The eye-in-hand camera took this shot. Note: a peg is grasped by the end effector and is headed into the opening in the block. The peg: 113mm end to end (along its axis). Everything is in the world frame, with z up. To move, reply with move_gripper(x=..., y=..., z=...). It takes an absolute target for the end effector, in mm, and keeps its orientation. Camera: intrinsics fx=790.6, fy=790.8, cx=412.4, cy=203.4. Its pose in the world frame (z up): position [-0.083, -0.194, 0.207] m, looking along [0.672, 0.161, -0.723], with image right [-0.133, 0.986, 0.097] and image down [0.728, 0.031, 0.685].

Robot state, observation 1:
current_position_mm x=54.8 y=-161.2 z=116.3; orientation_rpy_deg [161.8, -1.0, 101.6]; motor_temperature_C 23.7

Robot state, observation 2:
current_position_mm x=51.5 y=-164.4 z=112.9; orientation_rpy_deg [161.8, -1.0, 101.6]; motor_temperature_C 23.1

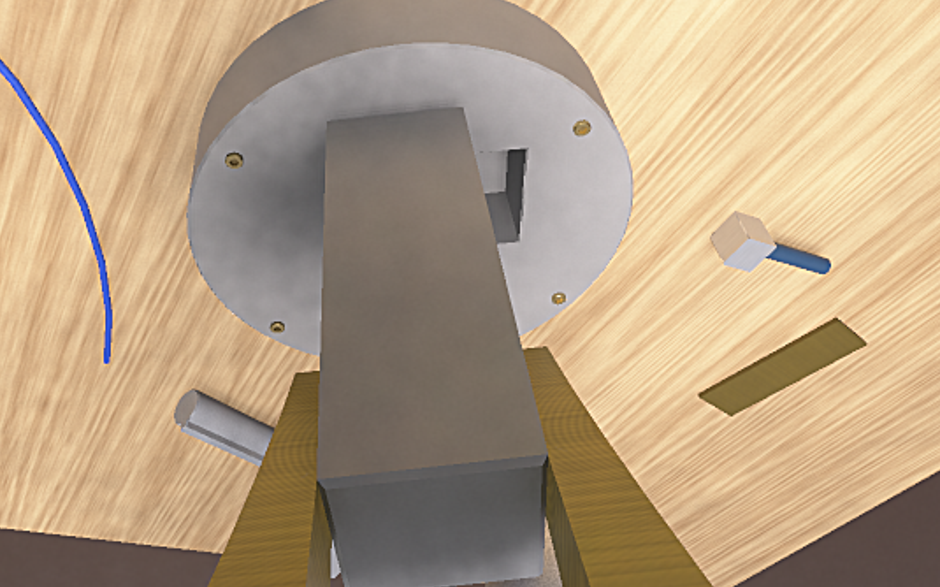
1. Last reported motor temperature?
23.1 C
